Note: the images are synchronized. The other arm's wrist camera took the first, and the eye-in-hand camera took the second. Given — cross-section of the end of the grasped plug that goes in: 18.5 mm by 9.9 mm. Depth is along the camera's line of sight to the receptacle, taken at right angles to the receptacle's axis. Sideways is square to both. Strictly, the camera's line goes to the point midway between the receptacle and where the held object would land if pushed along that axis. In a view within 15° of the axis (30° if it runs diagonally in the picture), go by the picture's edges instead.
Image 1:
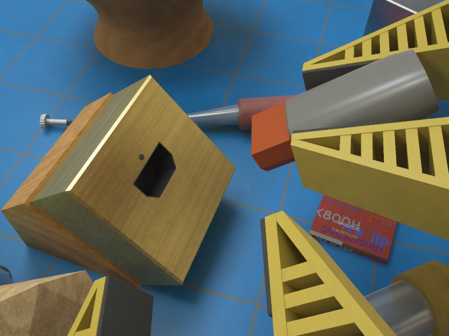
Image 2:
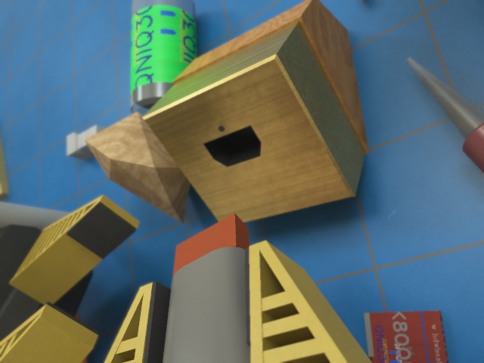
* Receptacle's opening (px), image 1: x=157, y=172
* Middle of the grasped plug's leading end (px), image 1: x=258, y=146
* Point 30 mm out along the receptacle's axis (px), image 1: x=218, y=154
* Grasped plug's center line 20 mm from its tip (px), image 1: x=322, y=120
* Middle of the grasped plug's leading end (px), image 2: x=216, y=240
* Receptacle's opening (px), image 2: x=234, y=148
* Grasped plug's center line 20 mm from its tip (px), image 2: x=215, y=301
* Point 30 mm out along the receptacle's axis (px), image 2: x=197, y=208
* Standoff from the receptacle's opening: 3.83 cm
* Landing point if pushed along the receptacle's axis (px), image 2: x=260, y=157
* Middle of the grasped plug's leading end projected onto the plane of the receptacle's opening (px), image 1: x=177, y=169
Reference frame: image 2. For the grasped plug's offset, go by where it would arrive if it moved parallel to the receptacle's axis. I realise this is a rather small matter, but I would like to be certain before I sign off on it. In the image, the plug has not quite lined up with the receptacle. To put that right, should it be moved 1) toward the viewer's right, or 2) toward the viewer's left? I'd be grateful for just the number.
2
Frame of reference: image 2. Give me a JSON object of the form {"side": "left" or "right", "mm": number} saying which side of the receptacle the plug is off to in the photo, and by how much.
{"side": "right", "mm": 8.6}
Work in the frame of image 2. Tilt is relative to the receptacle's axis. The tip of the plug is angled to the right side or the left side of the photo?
It is angled to the left side.
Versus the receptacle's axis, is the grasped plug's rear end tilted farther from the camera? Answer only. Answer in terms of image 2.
No
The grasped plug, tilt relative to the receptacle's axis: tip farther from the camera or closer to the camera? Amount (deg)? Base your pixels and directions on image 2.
13 deg farther
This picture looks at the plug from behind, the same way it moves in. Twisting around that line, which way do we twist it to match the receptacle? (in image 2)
Clockwise.
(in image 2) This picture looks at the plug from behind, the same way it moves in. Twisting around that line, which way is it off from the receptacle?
Counterclockwise.
